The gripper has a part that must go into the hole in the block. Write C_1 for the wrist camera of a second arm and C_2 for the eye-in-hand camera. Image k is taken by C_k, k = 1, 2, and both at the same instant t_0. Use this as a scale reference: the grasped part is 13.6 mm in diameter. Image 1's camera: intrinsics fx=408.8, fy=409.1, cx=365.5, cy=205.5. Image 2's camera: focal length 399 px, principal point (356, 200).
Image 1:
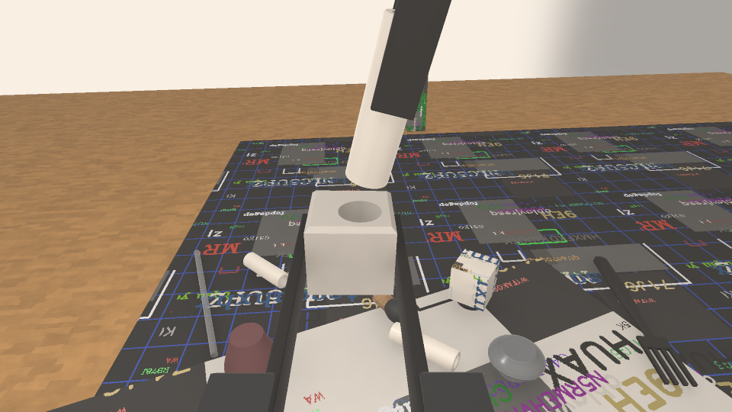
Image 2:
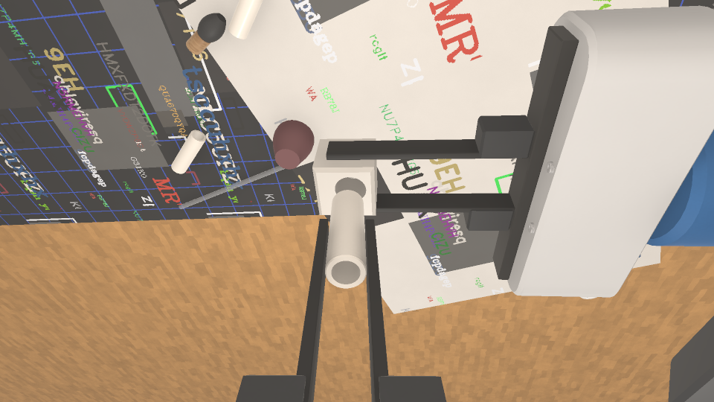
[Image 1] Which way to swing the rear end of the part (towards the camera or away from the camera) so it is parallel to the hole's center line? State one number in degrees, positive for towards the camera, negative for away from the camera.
-5
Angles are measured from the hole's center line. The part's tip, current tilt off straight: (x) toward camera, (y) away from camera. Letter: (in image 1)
y
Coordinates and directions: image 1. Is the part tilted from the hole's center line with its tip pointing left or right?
Left
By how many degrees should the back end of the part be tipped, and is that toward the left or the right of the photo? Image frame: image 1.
12°, toward the left.
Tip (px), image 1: (366, 176)
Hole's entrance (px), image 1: (359, 211)
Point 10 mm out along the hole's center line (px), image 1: (360, 183)
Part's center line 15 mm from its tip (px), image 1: (378, 132)
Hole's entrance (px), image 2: (350, 189)
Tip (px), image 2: (347, 204)
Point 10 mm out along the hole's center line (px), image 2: (348, 204)
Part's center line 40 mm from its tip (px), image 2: (346, 259)
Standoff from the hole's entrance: 12.3 mm
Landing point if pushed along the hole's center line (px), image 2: (350, 186)
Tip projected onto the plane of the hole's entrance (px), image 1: (365, 211)
